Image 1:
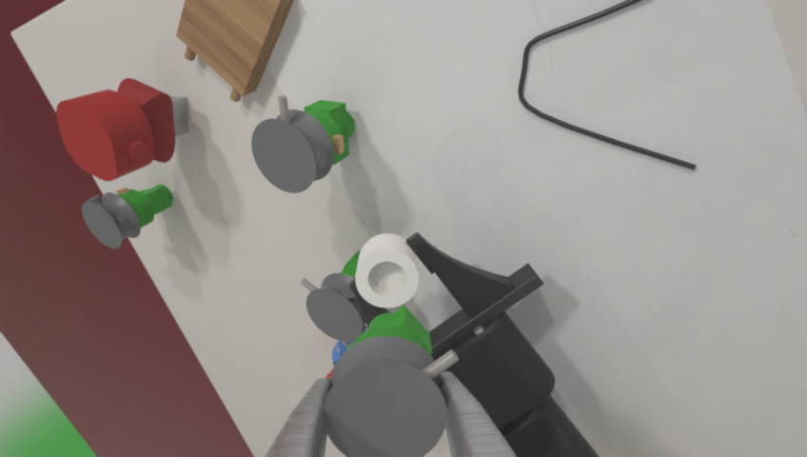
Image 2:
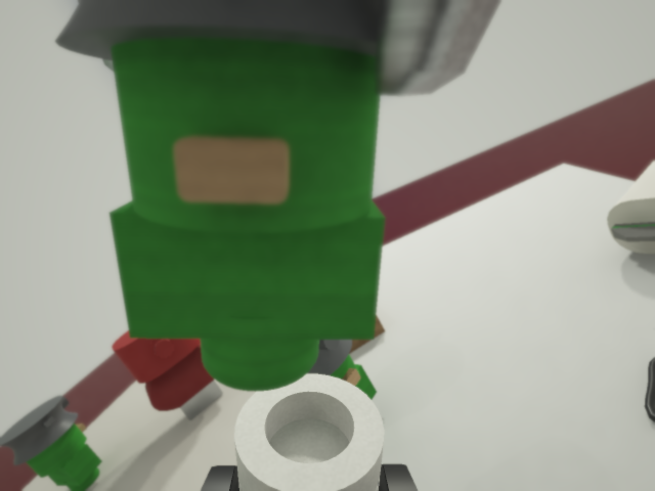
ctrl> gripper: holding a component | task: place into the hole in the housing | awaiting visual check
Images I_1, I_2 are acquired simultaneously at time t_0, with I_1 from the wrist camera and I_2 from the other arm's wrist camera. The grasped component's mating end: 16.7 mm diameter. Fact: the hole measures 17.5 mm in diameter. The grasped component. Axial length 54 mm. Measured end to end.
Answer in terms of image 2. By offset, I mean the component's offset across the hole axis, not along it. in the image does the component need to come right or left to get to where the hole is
right
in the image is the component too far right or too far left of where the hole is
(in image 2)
too far left
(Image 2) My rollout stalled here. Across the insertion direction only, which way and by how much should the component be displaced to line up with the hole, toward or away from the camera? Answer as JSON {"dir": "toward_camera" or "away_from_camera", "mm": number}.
{"dir": "away_from_camera", "mm": 9.6}
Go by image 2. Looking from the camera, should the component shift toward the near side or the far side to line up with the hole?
Far side
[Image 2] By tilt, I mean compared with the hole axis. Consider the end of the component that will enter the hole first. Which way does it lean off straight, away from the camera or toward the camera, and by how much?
Toward the camera, 2°
